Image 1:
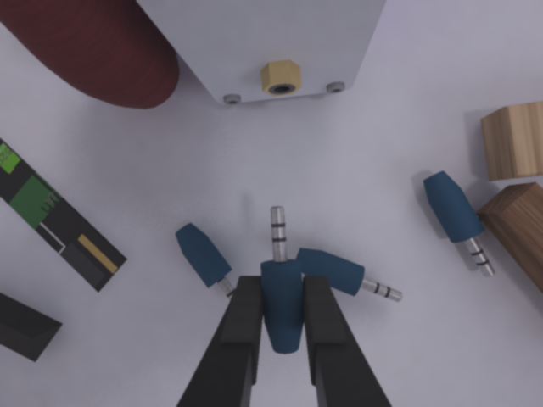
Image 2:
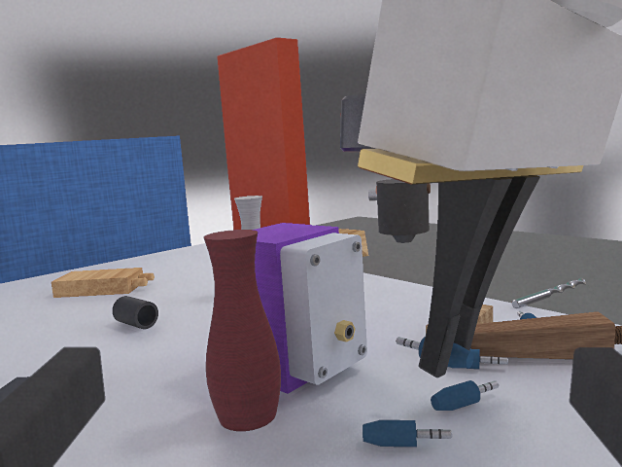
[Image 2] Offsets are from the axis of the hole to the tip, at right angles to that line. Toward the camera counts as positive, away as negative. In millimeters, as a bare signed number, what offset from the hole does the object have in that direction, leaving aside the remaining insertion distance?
4.4
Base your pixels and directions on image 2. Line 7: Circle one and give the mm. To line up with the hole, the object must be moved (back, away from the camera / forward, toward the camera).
Back, away from the camera, 4.4 mm
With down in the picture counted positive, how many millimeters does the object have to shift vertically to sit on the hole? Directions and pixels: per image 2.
1.4 mm
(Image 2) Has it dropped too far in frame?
No
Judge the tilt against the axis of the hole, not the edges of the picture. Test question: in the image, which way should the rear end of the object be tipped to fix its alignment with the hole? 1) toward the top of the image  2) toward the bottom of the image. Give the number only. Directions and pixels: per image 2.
1
